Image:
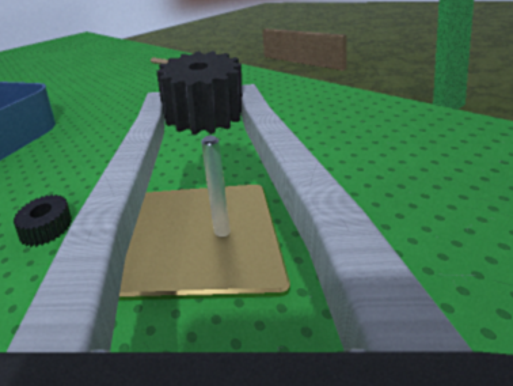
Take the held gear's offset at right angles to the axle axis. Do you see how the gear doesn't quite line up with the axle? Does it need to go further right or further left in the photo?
It needs to go further right.
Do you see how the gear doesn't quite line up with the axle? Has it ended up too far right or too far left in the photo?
It's ended up too far left.
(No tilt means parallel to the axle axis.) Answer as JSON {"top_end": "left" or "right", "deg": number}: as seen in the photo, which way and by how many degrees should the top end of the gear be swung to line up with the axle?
{"top_end": "left", "deg": 3}
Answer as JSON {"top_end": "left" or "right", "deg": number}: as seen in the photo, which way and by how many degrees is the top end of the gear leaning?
{"top_end": "right", "deg": 3}
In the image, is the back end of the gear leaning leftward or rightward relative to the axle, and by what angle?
Rightward, 3°
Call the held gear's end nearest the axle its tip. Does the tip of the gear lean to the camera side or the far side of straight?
It leans to the far side, by 7°.
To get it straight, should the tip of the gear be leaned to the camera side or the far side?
Lean it 7° to the camera side.
